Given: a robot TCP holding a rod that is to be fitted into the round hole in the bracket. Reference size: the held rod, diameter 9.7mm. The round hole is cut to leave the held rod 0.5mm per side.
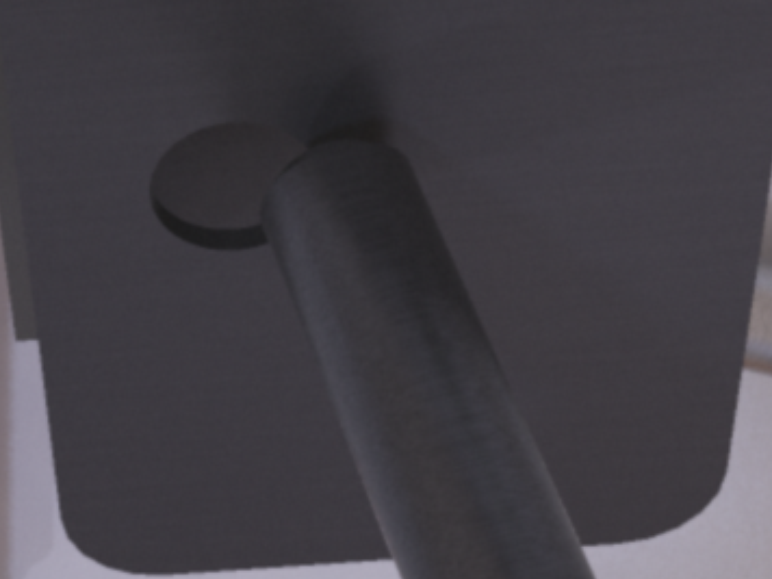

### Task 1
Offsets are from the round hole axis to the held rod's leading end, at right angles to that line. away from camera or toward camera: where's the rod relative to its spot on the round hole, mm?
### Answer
toward camera, 1.9 mm

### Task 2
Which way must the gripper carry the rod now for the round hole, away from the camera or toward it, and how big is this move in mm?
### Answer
Away from the camera, 1.9 mm.

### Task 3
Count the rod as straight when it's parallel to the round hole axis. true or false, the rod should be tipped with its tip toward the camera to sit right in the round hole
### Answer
false

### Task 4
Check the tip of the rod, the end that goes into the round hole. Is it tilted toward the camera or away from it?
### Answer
Toward the camera

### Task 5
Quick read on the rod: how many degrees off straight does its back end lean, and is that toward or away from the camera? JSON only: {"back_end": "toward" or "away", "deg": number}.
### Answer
{"back_end": "away", "deg": 15}

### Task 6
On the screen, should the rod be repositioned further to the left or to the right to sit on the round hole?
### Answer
It should be repositioned further to the left.

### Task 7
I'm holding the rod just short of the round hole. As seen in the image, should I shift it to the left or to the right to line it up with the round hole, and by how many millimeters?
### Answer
To the left, 5.7 mm

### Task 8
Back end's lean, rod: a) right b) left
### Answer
a

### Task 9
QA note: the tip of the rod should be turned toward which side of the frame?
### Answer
Right

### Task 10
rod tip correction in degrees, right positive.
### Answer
11
